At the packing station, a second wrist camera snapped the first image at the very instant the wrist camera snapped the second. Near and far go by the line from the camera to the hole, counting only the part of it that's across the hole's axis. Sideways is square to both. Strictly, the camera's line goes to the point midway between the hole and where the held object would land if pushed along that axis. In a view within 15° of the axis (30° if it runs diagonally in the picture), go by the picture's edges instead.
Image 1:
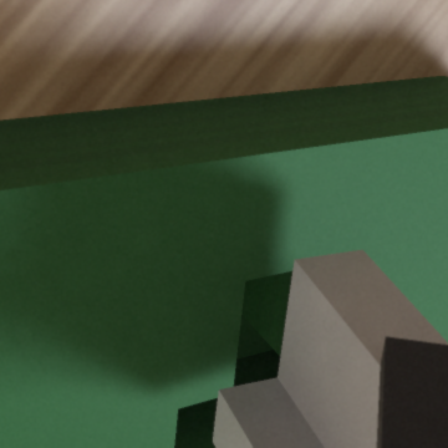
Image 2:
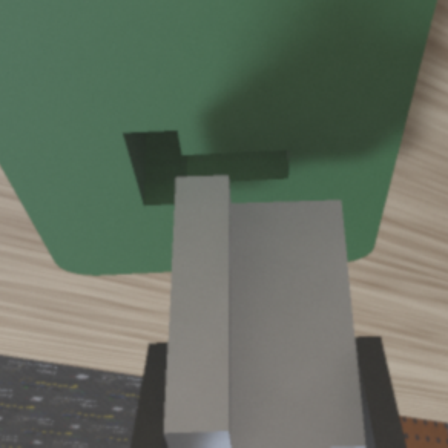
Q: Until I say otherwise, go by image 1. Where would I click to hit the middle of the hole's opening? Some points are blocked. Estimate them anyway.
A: [269, 356]

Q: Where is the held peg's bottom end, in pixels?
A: [315, 339]

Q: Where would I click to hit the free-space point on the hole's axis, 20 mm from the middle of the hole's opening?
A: [337, 432]

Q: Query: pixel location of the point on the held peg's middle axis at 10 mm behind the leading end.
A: [346, 380]

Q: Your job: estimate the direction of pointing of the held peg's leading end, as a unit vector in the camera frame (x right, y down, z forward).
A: [-0.51, -0.38, 0.78]

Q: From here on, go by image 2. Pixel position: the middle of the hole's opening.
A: [211, 168]

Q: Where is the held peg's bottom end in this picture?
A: [261, 218]

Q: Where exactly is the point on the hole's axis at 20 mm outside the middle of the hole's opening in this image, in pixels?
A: [213, 269]

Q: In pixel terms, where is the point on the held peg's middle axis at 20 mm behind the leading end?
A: [264, 321]

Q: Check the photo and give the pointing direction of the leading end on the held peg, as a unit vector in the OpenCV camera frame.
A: [-0.03, -0.77, 0.64]

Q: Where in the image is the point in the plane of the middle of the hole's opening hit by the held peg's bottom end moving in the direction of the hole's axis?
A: [259, 169]

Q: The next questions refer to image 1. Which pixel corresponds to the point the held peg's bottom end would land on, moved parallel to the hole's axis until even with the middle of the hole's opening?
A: [281, 305]

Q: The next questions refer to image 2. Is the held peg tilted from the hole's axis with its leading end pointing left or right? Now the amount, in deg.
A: 1 degree right

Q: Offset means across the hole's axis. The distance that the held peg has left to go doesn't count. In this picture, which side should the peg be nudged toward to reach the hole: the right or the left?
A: It should be nudged toward the left.

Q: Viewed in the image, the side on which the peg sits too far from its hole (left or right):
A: Right

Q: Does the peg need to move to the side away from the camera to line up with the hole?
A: No

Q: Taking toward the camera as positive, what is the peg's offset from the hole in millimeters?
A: -0.9 mm

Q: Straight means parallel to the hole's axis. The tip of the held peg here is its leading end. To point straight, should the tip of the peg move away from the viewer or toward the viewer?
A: toward

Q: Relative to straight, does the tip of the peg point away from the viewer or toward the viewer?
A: away
